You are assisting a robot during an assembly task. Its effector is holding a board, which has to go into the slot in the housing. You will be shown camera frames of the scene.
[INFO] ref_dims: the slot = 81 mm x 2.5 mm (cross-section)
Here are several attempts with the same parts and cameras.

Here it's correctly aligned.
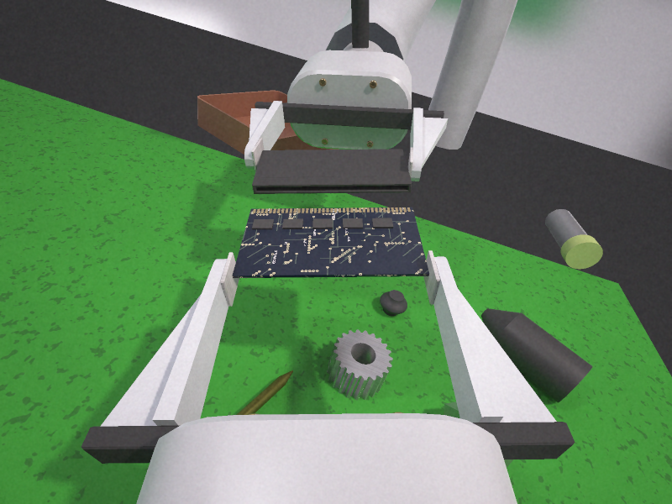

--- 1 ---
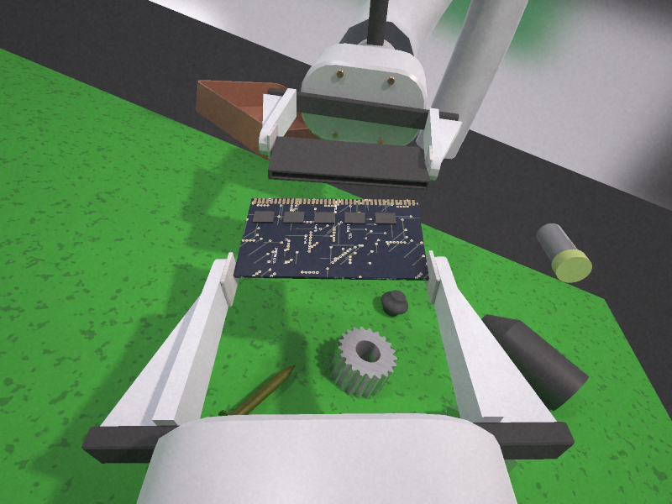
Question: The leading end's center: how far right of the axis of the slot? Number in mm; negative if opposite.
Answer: -8.0
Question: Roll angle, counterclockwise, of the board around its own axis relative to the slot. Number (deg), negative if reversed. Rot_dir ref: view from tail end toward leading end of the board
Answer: 5
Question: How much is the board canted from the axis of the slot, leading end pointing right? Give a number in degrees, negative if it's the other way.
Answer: 2

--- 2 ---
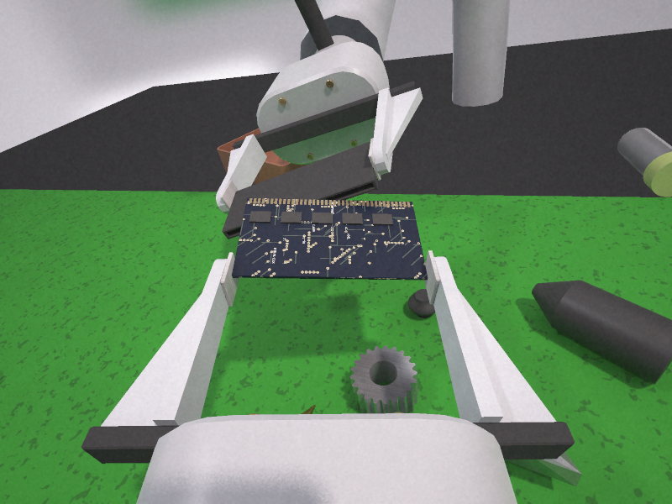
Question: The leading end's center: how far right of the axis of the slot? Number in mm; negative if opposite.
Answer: 16.4
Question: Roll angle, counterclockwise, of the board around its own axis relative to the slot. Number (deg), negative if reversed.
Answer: -25
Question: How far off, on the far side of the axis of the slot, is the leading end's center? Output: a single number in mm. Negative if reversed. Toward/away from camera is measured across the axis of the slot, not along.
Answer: -9.2
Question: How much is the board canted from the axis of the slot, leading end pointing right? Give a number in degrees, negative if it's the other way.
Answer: -2

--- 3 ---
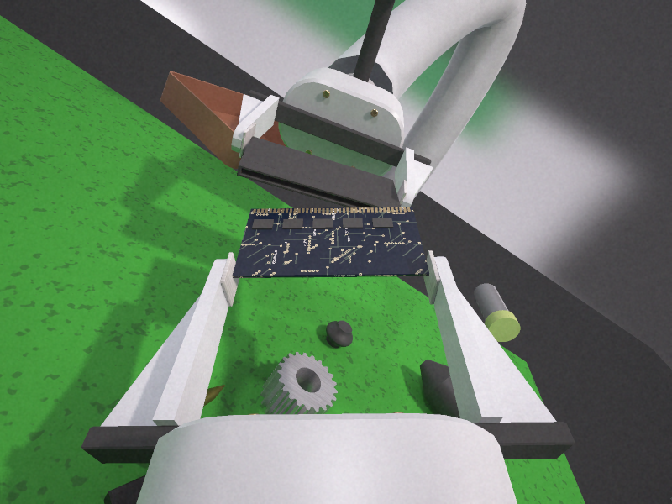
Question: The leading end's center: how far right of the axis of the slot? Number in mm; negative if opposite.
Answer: 4.5
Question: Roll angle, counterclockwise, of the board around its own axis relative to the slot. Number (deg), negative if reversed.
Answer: 19
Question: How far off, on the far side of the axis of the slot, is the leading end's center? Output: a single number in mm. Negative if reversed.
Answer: 5.4
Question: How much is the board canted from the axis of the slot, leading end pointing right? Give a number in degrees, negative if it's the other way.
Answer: 0

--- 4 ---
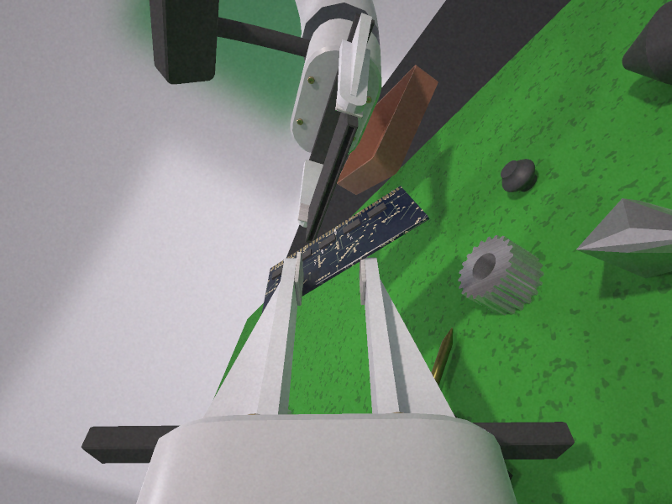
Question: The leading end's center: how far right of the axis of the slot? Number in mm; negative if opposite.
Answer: 3.7
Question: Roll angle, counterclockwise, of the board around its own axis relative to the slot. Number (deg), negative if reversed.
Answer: -40
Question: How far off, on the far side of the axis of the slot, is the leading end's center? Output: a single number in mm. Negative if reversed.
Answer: 0.8
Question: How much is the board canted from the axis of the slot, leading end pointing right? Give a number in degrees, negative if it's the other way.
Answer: -4

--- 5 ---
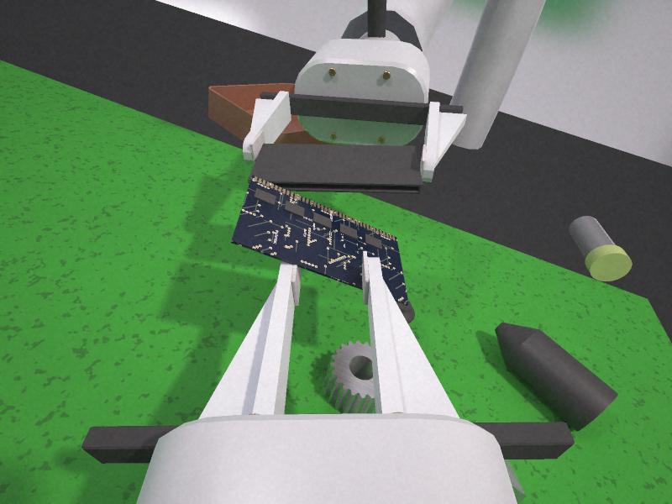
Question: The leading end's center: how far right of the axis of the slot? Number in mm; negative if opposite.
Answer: -1.5
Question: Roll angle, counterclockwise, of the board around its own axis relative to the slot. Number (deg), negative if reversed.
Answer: -29
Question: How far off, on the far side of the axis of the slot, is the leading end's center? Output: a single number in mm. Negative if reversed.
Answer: 10.2
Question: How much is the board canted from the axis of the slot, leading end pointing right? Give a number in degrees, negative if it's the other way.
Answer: -3

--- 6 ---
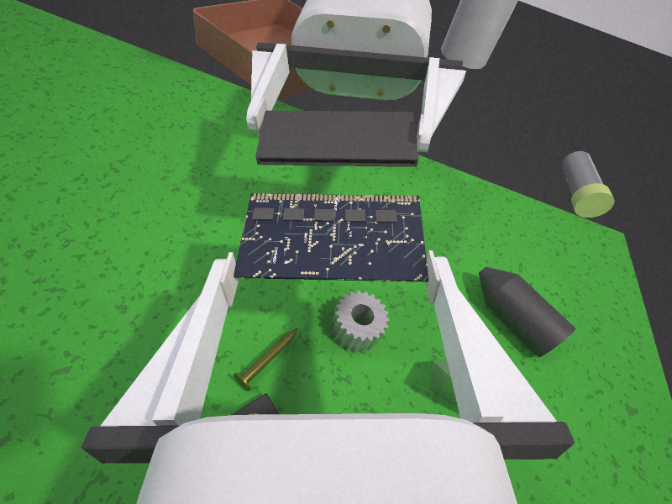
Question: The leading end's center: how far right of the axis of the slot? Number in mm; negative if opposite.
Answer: -0.3
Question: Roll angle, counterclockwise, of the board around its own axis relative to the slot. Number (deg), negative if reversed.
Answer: 0
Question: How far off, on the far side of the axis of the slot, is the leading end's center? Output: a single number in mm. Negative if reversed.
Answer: -3.4
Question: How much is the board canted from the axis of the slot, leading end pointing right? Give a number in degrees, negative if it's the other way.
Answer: 0
